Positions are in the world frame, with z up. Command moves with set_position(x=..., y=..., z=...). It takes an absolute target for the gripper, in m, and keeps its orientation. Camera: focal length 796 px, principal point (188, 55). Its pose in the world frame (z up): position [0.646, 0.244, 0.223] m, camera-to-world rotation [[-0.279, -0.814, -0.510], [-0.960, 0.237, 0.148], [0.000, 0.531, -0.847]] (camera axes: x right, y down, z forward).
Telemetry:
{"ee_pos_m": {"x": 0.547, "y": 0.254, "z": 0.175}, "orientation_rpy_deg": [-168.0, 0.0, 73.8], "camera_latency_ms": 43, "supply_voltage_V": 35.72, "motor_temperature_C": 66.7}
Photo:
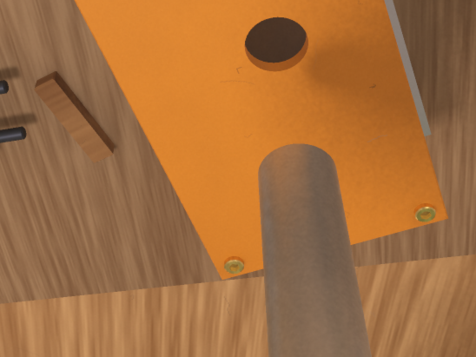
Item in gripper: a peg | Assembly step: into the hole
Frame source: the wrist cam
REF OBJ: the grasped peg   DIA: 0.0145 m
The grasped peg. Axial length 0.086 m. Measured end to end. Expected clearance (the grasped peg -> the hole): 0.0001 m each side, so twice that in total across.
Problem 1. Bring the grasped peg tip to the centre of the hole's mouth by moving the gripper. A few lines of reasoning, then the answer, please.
Now at {"x": 0.547, "y": 0.254, "z": 0.175}
Move by {"x": 0.001, "y": 0.000, "z": -0.043}
x: 0.547 + 0.001 = 0.548
y: 0.254 + 0.000 = 0.254
z: 0.175 - 0.043 = 0.132
Answer: set_position(x=0.548, y=0.254, z=0.132)
